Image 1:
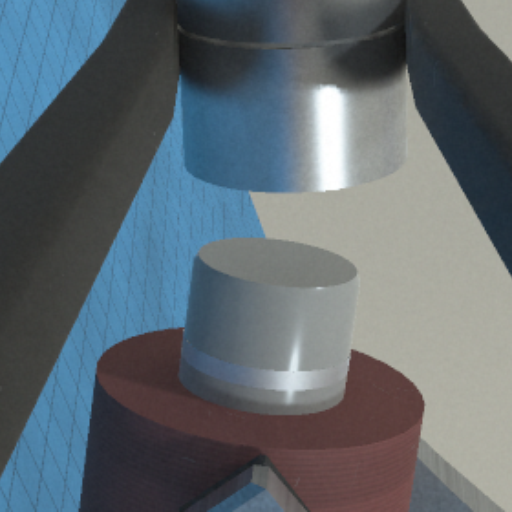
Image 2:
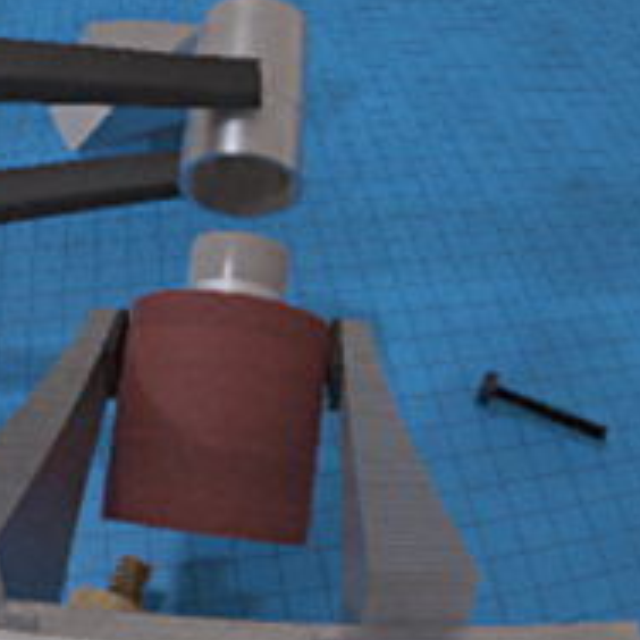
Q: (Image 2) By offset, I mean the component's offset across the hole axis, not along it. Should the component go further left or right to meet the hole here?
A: left
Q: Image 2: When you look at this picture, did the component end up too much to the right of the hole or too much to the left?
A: right
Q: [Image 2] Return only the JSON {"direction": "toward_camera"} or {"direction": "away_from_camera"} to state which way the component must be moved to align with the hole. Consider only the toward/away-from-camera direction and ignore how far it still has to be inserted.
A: {"direction": "toward_camera"}
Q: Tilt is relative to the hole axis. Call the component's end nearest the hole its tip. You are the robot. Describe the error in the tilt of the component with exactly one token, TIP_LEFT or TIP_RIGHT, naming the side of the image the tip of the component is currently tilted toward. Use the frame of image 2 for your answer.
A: TIP_RIGHT
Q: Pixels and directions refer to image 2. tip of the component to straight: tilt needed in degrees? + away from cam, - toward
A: +9.3°
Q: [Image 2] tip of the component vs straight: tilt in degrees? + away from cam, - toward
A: -9.3°
